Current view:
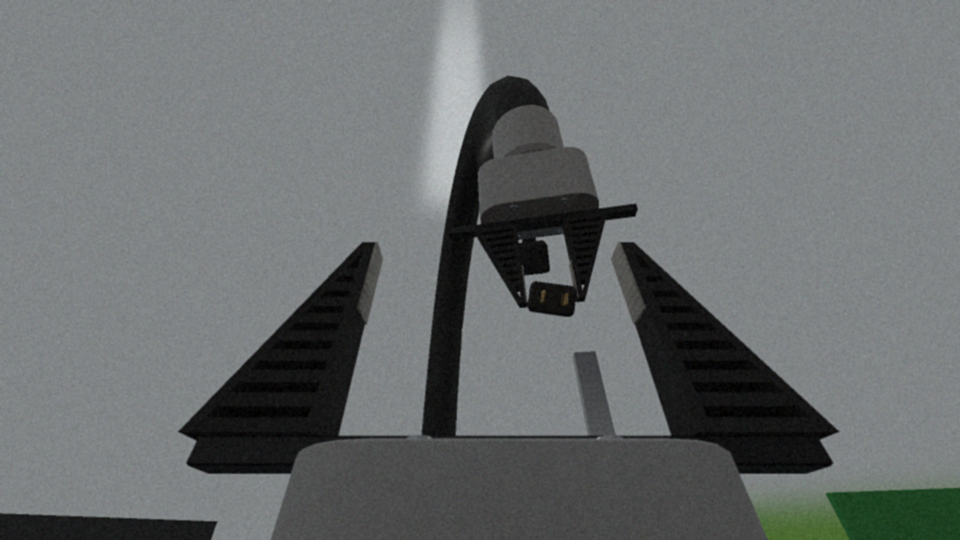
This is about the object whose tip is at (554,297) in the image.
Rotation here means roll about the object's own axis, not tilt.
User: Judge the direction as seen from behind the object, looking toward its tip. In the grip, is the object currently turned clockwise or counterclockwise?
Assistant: counterclockwise
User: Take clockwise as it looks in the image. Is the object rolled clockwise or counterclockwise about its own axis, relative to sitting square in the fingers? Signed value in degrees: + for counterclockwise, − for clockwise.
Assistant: -14
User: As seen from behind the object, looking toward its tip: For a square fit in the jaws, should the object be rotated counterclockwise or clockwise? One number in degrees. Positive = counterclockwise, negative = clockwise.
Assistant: -14
